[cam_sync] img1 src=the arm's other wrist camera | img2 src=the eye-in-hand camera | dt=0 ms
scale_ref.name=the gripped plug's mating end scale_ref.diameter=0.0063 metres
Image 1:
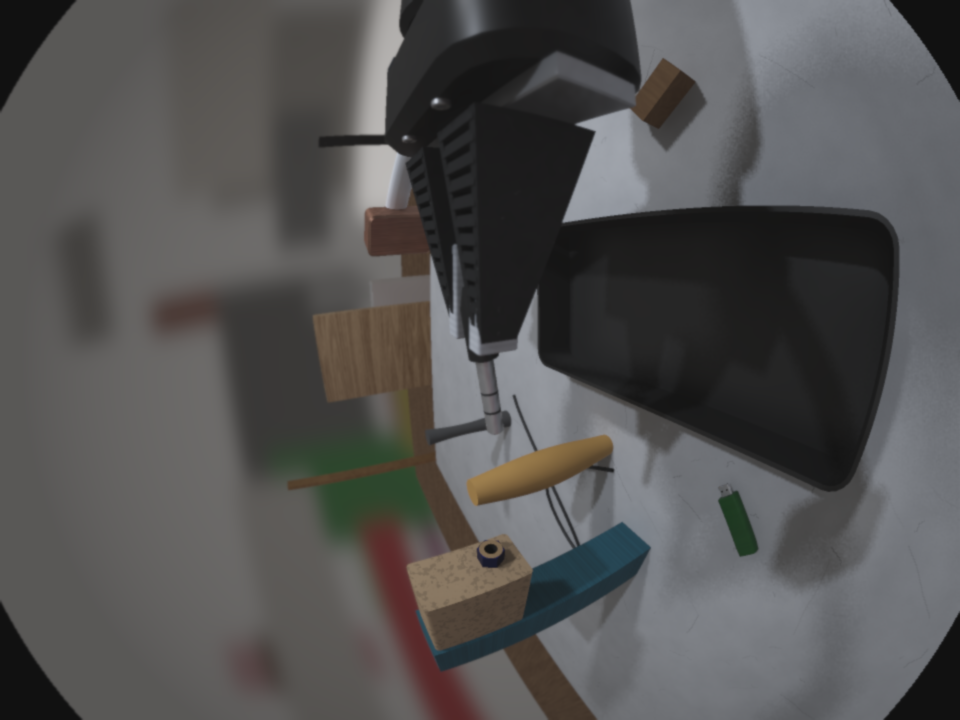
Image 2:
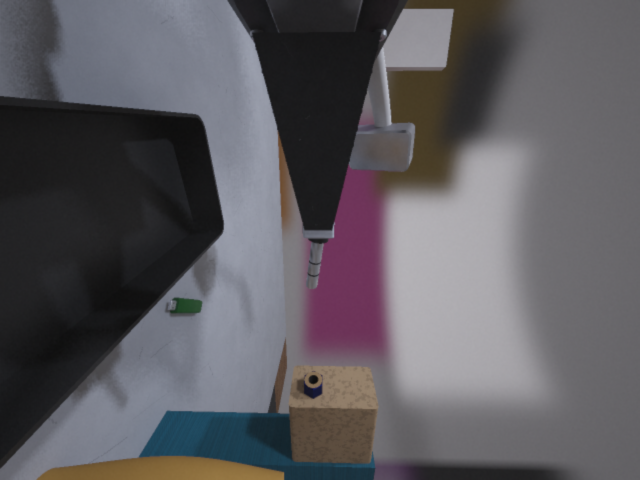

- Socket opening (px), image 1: [490, 548]
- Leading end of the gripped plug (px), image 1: [495, 431]
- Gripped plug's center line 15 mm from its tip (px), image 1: [490, 396]
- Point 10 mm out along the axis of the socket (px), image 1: [491, 537]
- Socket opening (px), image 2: [313, 379]
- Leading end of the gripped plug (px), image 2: [311, 286]
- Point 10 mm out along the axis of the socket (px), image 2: [313, 368]
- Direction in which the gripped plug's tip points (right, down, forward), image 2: [-0.13, 0.89, 0.43]
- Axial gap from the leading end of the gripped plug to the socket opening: 72.4 mm
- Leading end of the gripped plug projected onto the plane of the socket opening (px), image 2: [312, 379]
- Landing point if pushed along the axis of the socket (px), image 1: [492, 548]
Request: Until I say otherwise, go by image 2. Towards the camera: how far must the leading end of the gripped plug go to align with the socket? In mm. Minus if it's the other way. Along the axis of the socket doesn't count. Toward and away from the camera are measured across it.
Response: 0.0
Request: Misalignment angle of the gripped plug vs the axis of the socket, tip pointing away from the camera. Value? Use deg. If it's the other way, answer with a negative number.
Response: 6
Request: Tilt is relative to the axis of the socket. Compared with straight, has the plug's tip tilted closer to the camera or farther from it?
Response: Farther from the camera.
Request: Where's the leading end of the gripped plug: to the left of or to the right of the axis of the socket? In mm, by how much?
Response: 0.7 mm left
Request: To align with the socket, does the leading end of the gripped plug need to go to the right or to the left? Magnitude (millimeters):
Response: 0.7 mm right
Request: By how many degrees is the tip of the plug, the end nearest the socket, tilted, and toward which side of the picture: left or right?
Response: 7° to the left
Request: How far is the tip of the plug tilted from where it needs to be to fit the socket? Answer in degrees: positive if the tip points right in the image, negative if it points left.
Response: -7°
